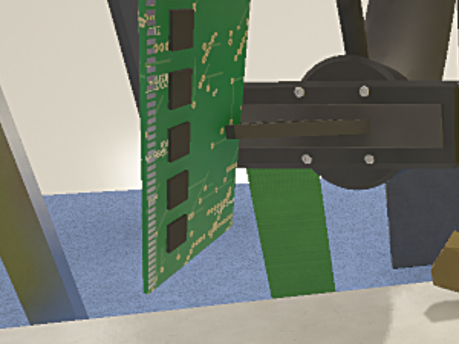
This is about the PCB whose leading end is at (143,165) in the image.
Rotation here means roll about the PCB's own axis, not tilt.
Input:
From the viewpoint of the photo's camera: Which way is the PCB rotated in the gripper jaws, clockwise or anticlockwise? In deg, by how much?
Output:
clockwise, 19.3 deg
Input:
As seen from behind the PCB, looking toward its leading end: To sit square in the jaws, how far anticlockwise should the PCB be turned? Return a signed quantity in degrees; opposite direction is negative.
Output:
-19.3
